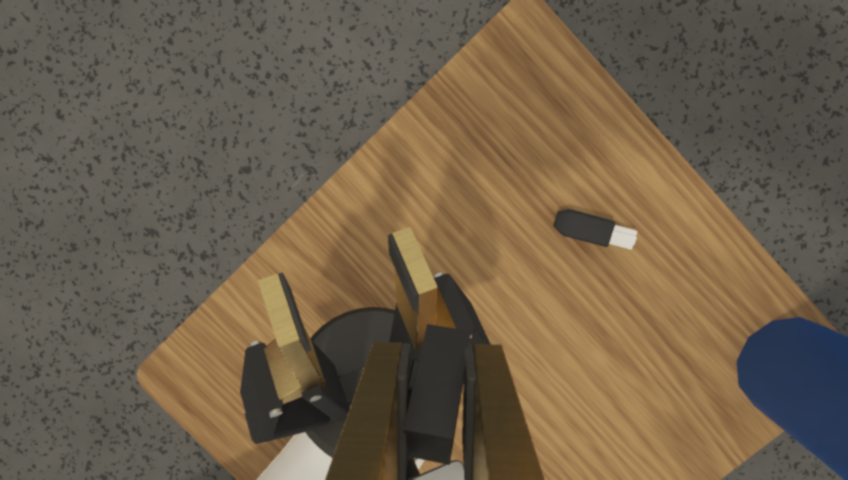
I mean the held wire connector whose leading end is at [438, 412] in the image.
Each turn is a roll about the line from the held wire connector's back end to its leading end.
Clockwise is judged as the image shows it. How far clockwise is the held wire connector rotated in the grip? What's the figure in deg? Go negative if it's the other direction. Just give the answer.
9.4
